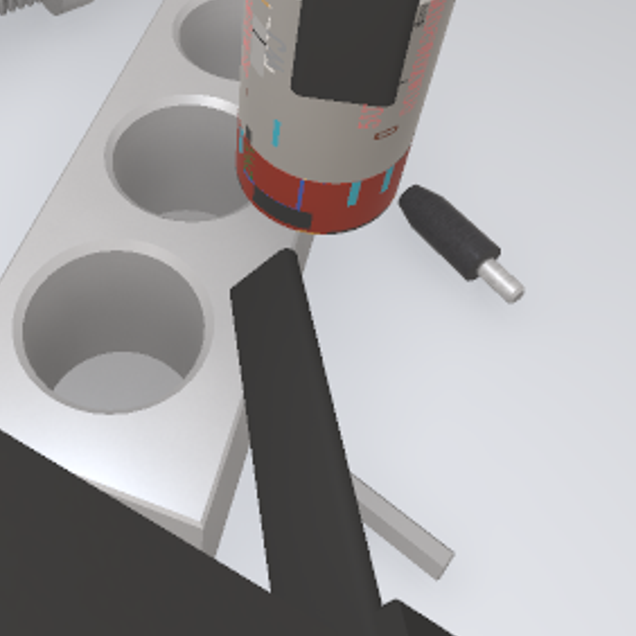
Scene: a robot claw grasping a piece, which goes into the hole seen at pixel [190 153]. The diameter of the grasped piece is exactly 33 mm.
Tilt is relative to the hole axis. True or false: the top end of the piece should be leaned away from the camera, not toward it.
True
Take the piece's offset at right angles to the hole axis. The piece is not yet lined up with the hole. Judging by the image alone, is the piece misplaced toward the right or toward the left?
Toward the right
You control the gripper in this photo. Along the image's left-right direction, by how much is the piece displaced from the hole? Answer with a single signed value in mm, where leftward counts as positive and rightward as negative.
-26.6 mm
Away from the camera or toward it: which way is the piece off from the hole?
toward
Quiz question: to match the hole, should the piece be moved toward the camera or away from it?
Away from it
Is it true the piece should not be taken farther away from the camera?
No
